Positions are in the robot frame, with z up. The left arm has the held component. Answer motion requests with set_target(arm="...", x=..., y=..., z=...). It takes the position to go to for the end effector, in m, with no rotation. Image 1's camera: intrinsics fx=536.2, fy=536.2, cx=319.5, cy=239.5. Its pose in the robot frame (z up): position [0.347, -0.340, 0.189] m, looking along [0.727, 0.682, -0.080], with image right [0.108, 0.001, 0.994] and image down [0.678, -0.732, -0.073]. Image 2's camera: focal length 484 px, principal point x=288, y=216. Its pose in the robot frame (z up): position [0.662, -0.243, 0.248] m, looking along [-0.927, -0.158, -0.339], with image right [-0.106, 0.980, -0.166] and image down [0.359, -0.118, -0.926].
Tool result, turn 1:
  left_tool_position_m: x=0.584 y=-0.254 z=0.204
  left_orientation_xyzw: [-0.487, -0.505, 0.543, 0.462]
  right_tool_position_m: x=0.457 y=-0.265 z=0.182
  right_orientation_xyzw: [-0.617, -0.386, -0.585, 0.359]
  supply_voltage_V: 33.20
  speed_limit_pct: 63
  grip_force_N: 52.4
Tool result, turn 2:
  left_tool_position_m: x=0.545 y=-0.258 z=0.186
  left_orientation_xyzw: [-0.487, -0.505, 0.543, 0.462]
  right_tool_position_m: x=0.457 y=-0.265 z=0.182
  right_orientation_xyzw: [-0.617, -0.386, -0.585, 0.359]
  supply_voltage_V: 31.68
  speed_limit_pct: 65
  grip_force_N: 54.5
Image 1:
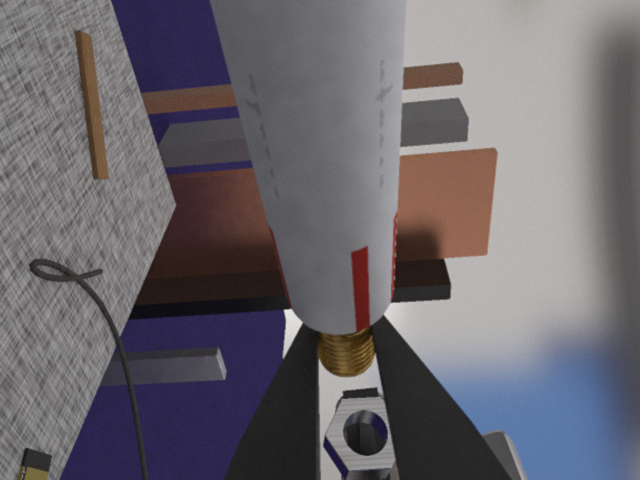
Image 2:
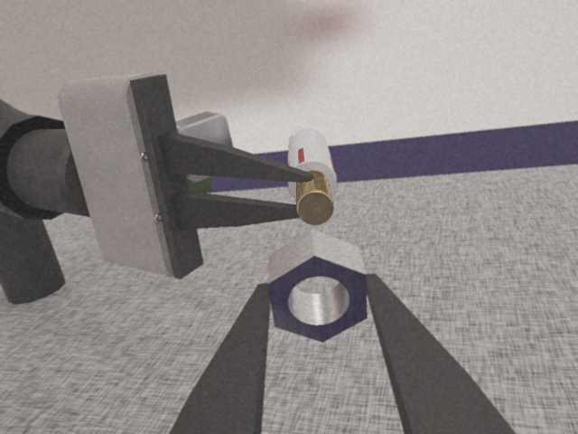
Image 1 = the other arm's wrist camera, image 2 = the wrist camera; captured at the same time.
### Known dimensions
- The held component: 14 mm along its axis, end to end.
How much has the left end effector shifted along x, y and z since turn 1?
x=-0.039 y=-0.004 z=-0.018

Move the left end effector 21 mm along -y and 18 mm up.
set_target(arm="left", x=0.545, y=-0.279, z=0.204)
